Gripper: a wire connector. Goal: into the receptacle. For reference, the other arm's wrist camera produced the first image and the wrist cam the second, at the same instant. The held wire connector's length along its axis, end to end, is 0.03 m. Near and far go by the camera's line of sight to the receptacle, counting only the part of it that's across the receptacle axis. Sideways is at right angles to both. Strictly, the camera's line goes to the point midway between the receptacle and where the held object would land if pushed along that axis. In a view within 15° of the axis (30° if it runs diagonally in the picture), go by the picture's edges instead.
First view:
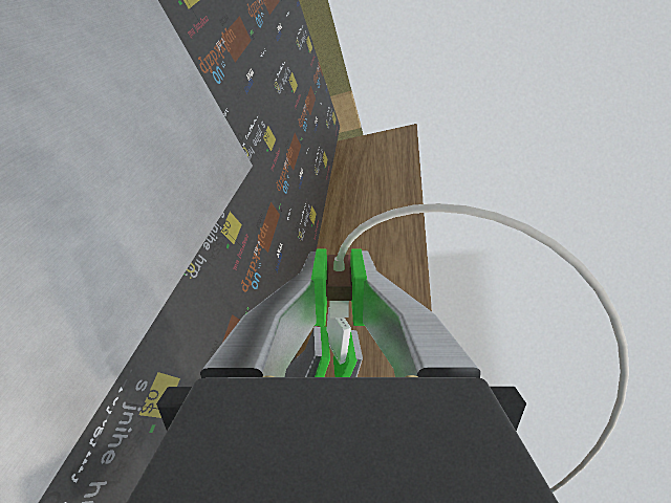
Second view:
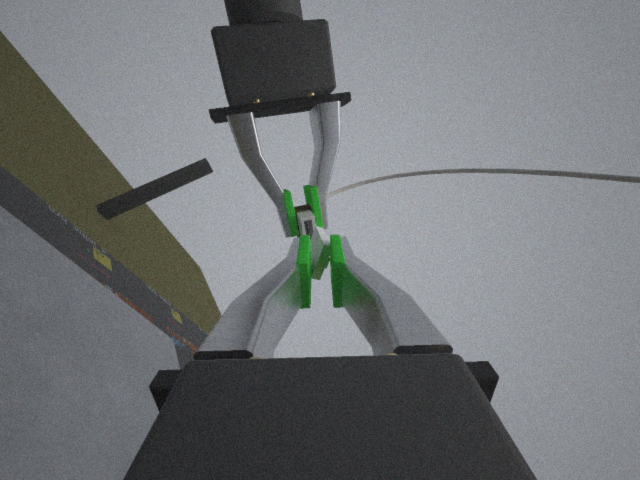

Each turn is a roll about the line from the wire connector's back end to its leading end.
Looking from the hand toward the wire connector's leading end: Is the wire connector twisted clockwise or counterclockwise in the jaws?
clockwise

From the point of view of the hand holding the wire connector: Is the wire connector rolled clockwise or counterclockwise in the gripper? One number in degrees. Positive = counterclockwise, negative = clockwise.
-21

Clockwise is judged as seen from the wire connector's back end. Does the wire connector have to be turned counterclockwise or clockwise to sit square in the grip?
counterclockwise

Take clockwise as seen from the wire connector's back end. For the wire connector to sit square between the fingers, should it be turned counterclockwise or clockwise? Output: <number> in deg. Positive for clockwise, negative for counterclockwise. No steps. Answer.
-21
